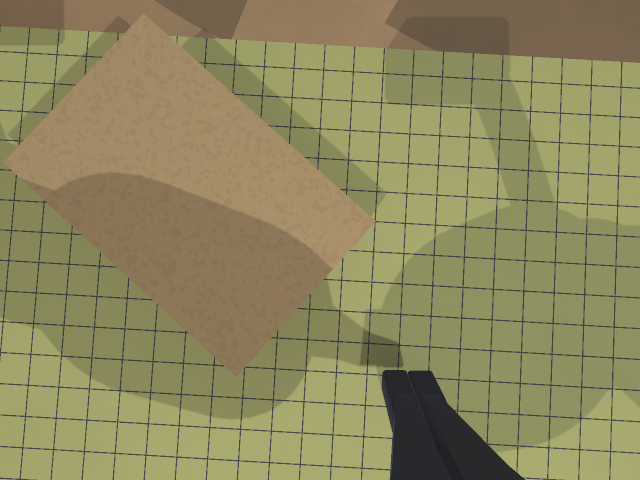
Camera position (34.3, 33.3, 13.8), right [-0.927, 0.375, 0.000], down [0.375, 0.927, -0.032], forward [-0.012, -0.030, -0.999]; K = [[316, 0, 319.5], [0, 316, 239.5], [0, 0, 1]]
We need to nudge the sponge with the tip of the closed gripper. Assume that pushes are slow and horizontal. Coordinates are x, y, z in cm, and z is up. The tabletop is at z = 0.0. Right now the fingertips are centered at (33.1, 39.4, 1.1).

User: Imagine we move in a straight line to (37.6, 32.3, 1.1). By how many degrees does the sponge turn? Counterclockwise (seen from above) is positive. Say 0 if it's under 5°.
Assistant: -11
